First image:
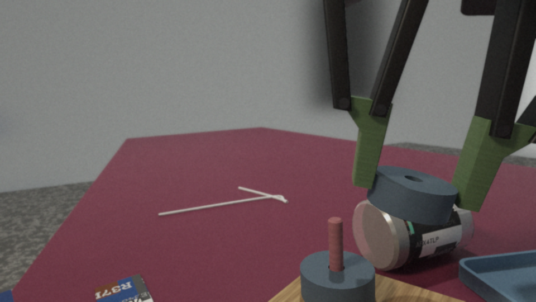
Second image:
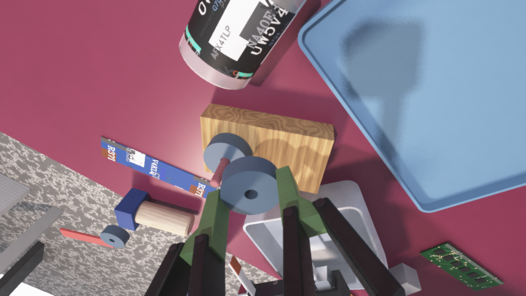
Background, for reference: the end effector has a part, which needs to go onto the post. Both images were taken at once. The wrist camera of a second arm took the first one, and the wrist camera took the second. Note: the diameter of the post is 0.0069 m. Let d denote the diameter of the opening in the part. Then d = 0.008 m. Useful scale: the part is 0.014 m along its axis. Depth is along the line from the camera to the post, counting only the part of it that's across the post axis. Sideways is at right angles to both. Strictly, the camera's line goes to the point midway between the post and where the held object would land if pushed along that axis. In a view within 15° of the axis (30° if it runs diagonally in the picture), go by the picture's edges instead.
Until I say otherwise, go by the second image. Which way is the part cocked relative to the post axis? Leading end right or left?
left
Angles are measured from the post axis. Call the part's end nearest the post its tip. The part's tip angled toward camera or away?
away
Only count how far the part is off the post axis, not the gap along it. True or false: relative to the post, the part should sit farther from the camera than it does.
True
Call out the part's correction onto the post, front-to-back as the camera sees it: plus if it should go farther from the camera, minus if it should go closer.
+25 mm
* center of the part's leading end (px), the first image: (405, 206)
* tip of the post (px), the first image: (335, 218)
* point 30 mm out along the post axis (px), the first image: (333, 157)
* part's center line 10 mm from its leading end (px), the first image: (411, 186)
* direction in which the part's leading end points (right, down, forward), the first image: [-0.15, 0.96, 0.25]
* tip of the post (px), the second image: (214, 184)
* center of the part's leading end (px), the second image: (251, 178)
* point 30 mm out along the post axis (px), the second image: (197, 219)
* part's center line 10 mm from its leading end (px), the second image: (251, 189)
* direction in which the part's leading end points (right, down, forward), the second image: [-0.05, -0.58, 0.82]
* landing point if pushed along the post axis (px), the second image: (253, 172)
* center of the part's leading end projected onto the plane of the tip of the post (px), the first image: (405, 217)
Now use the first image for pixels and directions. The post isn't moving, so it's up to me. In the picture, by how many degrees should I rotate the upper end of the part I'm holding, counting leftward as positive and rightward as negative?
13°
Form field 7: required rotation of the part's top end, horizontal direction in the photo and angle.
Left, 13°
